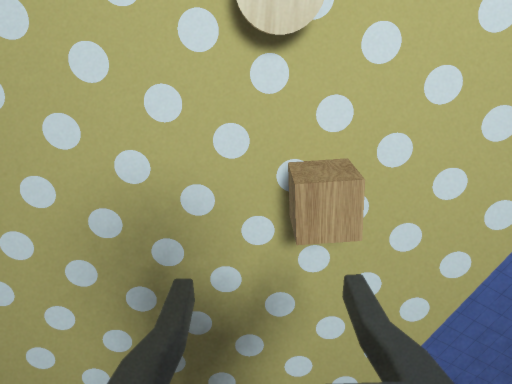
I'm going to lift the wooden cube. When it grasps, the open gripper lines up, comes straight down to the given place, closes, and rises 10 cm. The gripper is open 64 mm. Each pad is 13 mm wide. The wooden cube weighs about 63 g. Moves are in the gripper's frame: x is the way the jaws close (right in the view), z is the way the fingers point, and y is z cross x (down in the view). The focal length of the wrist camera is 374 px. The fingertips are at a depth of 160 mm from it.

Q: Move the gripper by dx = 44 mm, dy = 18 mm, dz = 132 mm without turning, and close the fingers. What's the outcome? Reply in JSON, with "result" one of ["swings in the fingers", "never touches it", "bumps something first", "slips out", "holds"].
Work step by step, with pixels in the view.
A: Open fingertips: (275, 200) and (358, 199)
Their height above the table: 16 mm
Way in: clear.
The fingers overlap it by 31 mm from their tips.
Width at the pads: 47 mm
Once gripped, the pads press on it head-on.
Weight: about 63 g
Center of mass: (323, 199), 3 mm horizontally from the middle of where it's gripped
The pads can hold that.
Answer: {"result": "holds"}
